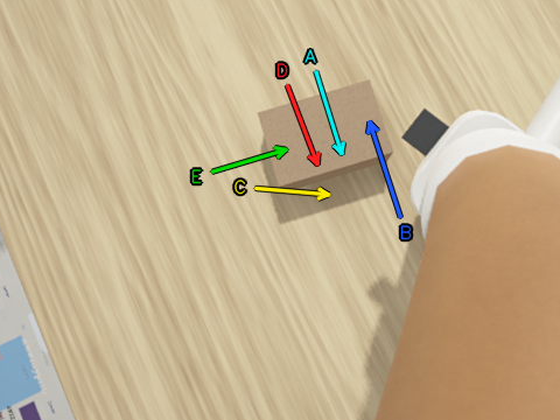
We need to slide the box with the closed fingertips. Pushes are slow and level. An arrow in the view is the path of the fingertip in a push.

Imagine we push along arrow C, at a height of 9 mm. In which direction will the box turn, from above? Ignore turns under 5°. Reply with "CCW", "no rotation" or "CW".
CCW
